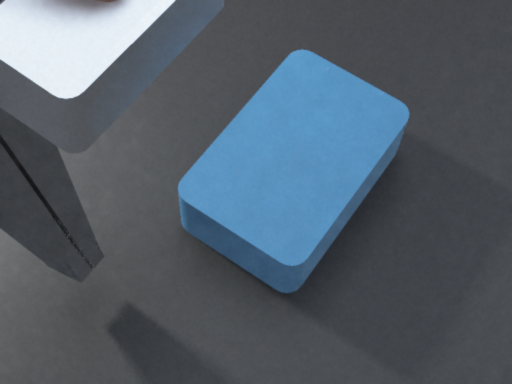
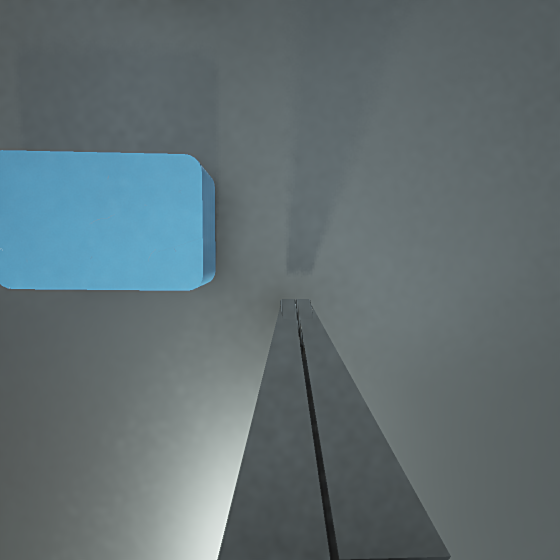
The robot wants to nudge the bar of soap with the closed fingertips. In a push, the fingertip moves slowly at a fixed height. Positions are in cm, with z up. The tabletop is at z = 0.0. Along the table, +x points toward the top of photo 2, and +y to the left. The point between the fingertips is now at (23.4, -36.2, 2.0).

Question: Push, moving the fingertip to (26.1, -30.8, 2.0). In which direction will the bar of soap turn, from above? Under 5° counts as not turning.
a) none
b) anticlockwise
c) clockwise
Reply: a
